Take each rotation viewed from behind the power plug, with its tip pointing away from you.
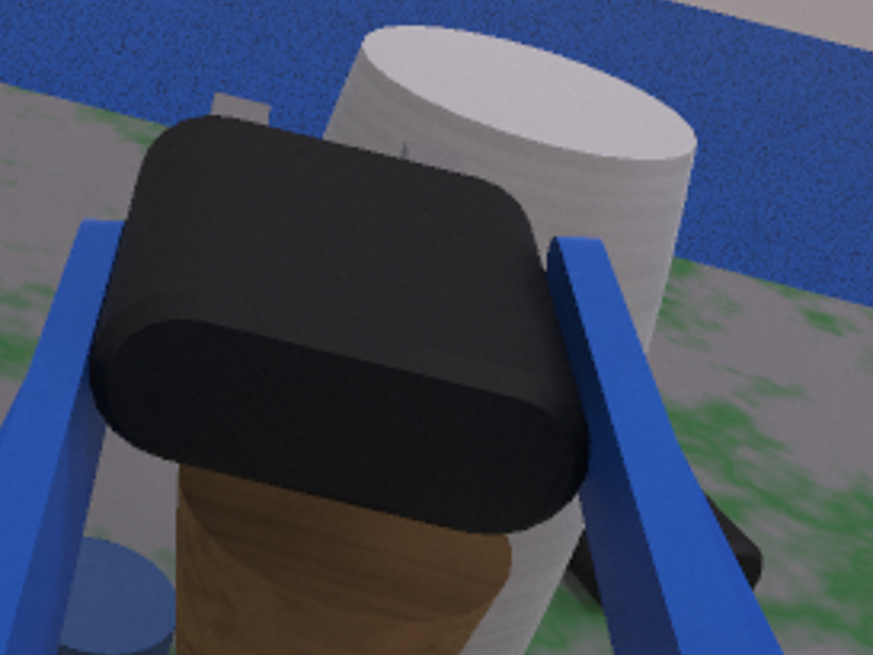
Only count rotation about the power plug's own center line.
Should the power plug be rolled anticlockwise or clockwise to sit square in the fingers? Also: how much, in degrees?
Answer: Anticlockwise, 13°
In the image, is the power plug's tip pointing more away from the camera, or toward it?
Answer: Away
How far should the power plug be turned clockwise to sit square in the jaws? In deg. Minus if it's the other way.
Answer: -13
